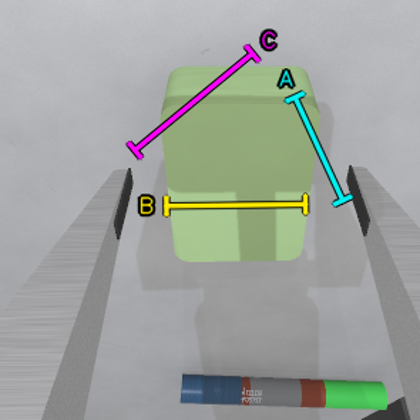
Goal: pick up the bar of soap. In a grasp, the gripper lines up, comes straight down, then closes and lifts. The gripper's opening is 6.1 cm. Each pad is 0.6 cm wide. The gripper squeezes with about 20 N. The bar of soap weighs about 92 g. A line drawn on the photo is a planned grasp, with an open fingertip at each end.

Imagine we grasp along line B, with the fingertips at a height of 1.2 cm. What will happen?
It's held firmly, and lifts cleanly.
